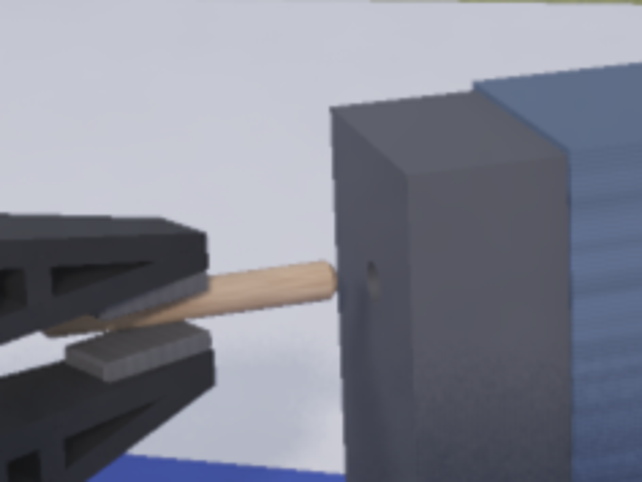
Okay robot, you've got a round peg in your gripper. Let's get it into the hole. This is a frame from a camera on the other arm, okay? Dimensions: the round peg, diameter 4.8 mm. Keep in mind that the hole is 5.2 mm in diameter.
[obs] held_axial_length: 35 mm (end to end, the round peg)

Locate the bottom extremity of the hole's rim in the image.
(376, 305)
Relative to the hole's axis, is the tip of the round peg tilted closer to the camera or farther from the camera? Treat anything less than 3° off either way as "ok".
ok
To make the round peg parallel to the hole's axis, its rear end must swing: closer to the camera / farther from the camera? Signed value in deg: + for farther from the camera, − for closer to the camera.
0
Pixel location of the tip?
(333, 279)
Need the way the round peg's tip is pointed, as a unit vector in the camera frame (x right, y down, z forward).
[0.95, -0.11, 0.28]
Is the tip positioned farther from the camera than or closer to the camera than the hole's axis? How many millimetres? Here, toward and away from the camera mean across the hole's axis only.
3.4 mm farther
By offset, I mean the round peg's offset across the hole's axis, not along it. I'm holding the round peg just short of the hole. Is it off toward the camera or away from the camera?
It's off away from the camera.
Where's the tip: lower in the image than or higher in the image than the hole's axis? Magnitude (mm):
1.1 mm higher
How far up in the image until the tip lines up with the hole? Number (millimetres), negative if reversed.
-1.1
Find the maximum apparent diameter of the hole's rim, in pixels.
44
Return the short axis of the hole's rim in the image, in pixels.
12
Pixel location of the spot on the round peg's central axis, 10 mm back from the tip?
(251, 290)
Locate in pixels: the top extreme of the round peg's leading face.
(331, 265)
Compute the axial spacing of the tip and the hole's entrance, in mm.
3.9
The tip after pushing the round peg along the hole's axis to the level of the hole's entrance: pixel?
(364, 275)
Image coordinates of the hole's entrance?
(373, 283)
